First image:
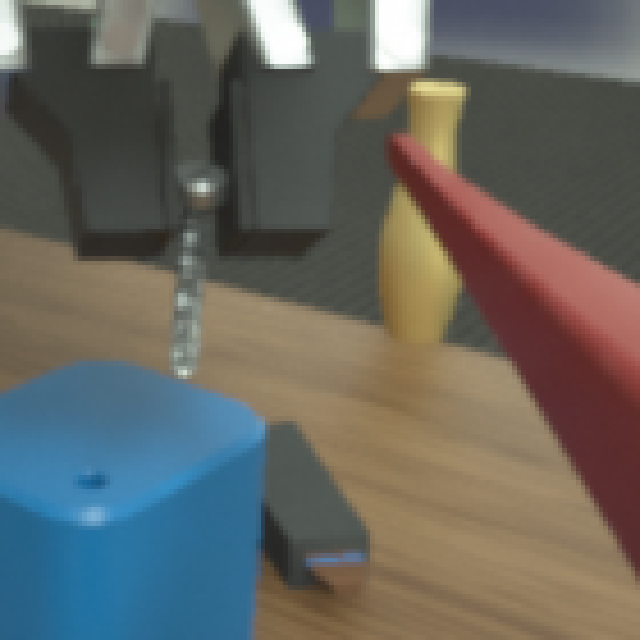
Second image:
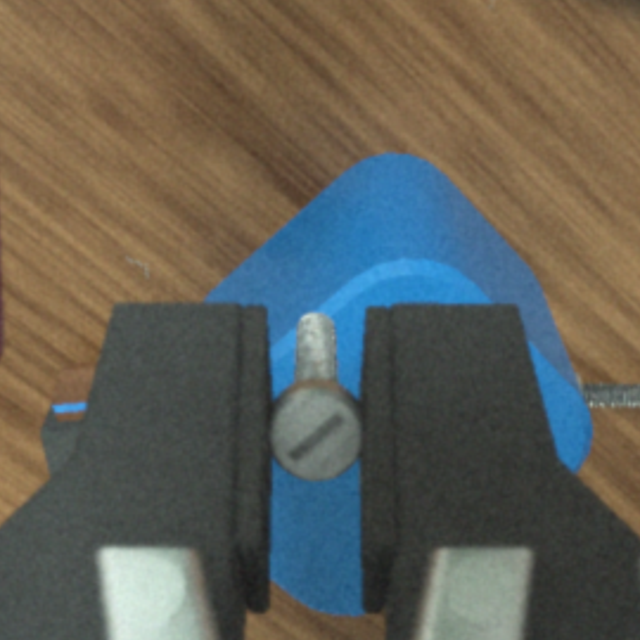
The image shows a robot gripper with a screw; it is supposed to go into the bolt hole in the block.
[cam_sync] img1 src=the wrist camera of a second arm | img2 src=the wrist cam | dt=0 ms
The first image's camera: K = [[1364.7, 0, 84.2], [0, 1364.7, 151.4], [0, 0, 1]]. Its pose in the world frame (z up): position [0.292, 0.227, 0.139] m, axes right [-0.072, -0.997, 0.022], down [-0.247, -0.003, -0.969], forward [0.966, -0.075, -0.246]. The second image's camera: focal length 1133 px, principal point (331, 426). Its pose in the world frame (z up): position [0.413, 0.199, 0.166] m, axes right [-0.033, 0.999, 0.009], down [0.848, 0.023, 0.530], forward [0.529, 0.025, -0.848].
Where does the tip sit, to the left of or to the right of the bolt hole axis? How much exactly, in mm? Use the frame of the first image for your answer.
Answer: Right, 13 mm

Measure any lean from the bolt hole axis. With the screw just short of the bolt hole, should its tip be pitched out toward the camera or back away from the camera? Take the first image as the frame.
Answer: Out toward the camera

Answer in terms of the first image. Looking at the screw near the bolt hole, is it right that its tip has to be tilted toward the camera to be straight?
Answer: Yes

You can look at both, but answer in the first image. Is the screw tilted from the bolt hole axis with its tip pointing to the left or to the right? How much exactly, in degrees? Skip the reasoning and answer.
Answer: Left, 2°

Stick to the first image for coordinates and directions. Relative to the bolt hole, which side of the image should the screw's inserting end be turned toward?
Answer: Right

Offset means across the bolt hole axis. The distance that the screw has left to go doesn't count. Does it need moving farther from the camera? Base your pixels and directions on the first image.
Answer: Yes.

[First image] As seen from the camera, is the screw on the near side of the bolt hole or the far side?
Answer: near
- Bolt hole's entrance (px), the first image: (90, 479)
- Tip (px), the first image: (182, 368)
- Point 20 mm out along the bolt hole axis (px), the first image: (93, 355)
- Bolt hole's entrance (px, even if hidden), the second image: (403, 338)
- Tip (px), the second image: (316, 330)
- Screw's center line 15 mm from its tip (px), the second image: (316, 376)
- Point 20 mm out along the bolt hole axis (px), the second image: (415, 422)
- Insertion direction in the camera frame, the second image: [-0.01, -0.53, 0.85]
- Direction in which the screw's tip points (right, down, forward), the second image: [-0.01, -0.35, 0.94]
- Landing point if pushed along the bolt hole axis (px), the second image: (316, 239)
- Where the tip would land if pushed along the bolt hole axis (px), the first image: (175, 522)
